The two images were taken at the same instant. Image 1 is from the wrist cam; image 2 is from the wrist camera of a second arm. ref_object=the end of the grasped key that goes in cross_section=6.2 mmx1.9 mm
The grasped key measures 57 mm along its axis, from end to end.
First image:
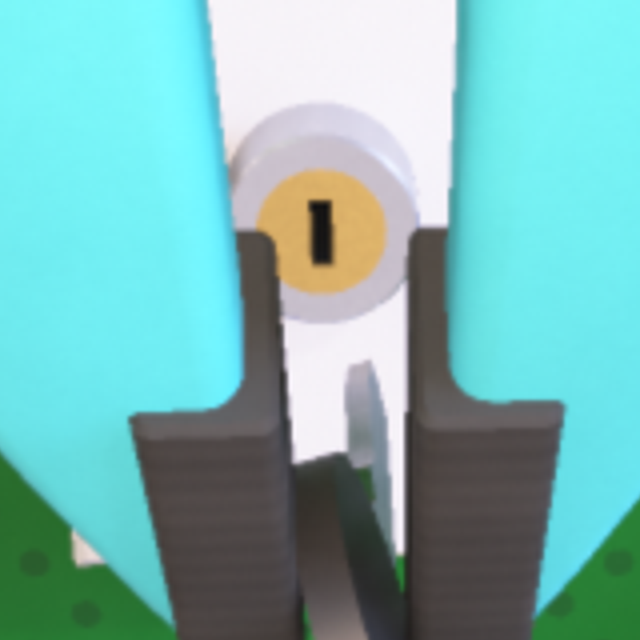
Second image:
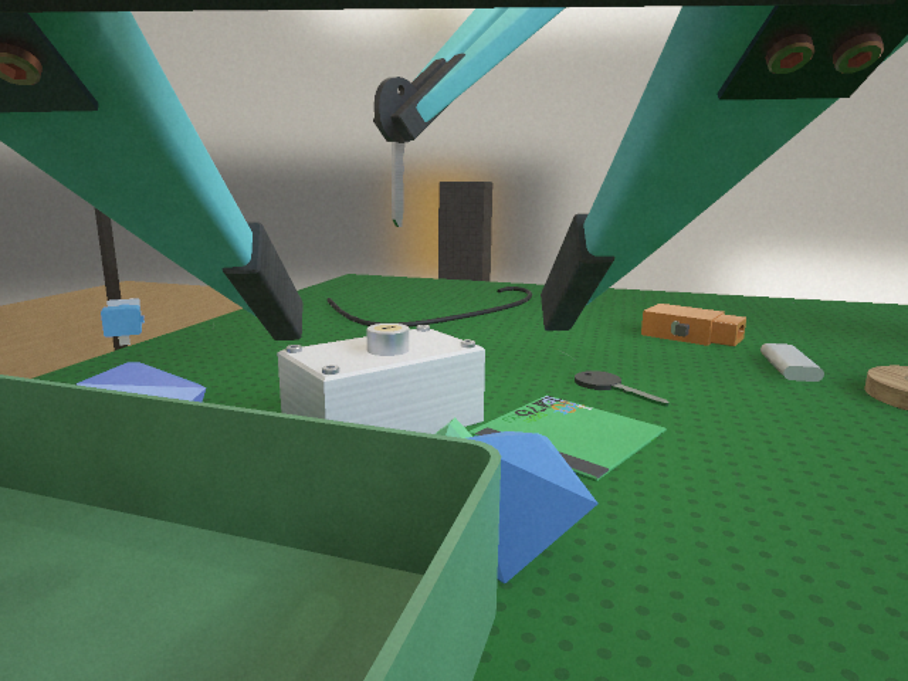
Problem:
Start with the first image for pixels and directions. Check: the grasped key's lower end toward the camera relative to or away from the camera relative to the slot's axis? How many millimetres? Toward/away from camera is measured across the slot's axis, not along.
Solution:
Toward, 4 mm
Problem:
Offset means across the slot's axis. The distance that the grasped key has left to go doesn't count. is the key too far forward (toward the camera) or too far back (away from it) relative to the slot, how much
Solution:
too far forward, 4 mm
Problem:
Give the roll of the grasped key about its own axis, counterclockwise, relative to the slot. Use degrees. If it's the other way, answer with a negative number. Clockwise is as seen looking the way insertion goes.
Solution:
16
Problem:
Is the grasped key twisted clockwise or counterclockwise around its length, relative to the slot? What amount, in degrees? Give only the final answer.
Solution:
Counterclockwise, 16°
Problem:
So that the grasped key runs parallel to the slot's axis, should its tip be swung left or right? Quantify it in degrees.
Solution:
0°
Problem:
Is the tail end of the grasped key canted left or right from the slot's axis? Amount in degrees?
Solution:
0°
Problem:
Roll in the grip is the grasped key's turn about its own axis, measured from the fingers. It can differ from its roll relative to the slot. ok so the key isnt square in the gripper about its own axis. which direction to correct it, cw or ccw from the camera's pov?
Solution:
cw
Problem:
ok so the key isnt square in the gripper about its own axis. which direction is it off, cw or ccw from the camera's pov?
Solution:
ccw
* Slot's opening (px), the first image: [321, 232]
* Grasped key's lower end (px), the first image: [363, 373]
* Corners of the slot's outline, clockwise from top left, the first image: [308, 199], [332, 198], [334, 265], [311, 265]
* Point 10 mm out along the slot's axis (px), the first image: [322, 271]
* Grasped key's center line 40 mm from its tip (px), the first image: [372, 613]
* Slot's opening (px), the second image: [387, 327]
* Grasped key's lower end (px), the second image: [398, 226]
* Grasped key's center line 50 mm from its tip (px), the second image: [398, 97]
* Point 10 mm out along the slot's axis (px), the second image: [387, 305]
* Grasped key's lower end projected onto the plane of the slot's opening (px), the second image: [400, 328]
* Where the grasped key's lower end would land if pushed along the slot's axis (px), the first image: [353, 187]
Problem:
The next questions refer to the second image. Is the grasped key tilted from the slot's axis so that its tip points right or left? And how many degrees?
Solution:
Left, 1°
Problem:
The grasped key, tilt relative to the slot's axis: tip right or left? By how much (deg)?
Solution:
Left, 1°
